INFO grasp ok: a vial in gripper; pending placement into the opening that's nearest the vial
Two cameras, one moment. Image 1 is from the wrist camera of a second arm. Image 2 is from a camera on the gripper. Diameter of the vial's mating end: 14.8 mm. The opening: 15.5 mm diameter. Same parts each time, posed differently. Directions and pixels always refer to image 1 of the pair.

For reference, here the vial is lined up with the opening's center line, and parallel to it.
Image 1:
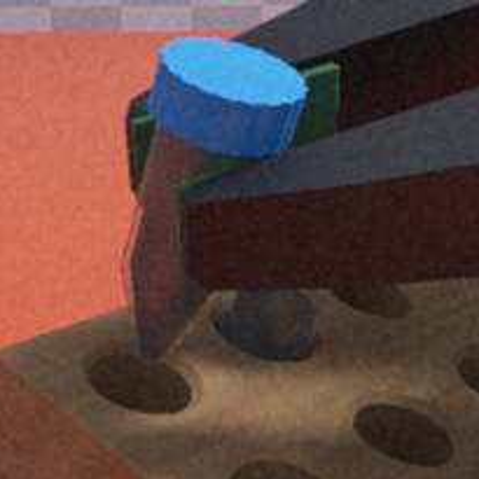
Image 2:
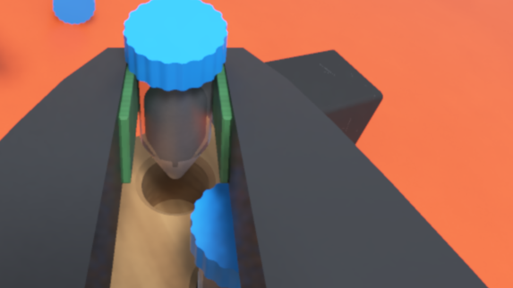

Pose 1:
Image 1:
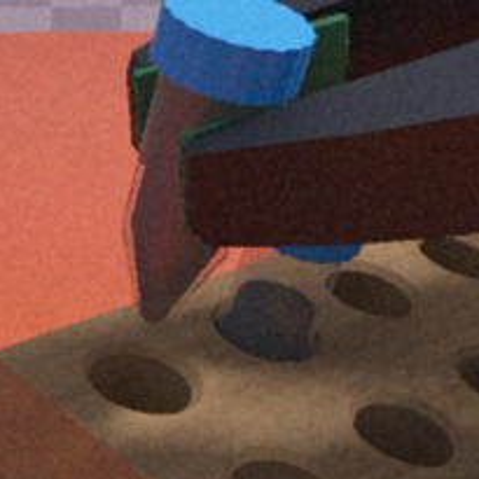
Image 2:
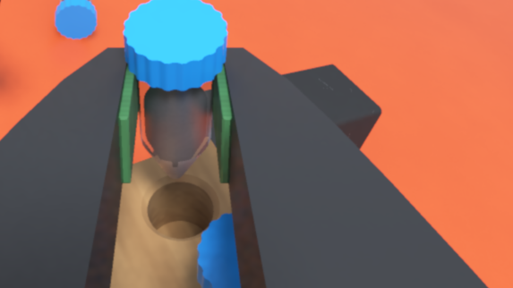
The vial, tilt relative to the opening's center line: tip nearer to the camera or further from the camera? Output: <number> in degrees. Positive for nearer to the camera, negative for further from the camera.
0

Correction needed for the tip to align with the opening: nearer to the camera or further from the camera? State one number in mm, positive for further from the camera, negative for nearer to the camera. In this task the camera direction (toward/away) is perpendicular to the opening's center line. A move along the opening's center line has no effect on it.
2

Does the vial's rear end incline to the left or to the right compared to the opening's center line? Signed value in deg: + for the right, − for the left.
0
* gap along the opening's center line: 10 mm

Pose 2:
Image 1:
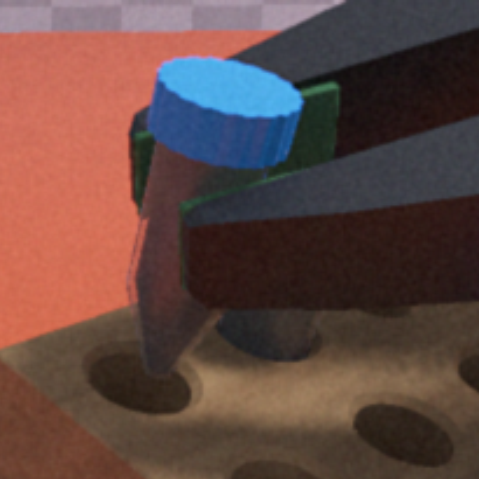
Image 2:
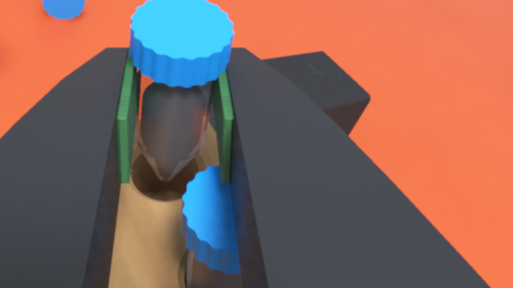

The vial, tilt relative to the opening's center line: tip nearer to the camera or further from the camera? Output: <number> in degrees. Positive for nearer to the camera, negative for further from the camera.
2

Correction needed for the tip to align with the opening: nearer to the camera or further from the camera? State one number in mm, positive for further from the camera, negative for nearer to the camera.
-1

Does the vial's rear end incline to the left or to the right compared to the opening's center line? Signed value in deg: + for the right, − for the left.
-2
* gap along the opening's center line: 1 mm

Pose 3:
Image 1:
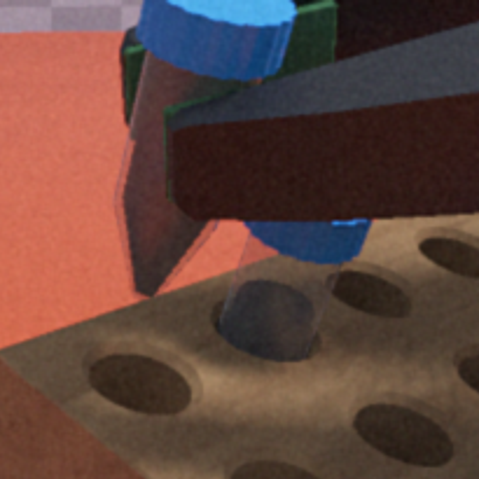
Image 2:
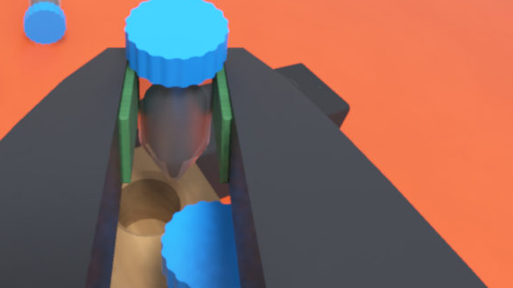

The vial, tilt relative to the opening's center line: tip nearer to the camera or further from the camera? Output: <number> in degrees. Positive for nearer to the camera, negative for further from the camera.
0

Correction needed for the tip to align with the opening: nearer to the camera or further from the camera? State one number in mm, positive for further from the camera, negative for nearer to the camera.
-5

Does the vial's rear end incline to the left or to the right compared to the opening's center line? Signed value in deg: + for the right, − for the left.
-1
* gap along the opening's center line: 10 mm

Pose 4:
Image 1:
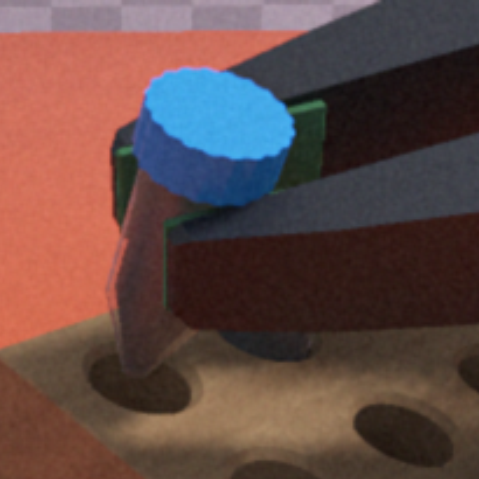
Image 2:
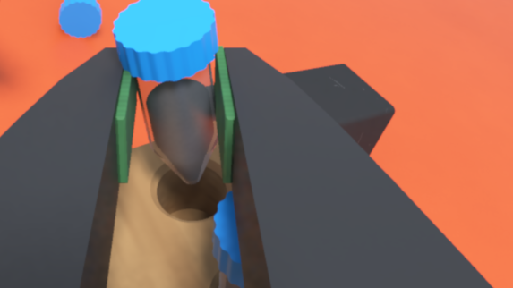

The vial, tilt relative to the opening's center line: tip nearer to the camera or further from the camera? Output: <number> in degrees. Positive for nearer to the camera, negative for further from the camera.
-8

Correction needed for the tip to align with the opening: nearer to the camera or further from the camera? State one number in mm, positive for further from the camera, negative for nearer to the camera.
1

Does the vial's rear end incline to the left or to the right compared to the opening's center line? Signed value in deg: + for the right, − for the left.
2
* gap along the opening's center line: 1 mm

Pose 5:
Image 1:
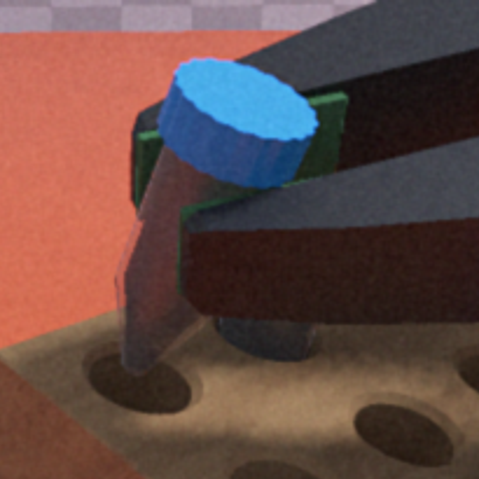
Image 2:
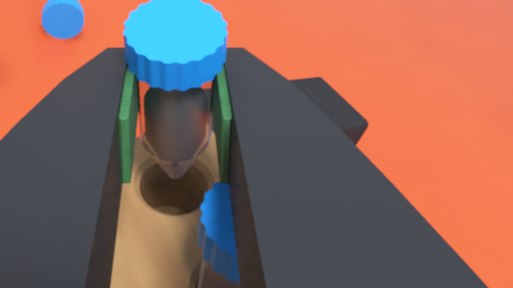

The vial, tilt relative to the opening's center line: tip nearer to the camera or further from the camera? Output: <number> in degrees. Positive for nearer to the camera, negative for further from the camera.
-2

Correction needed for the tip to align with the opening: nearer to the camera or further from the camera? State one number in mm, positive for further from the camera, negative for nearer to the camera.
1

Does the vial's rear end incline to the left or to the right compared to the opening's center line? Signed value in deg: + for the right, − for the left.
5
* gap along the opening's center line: 2 mm
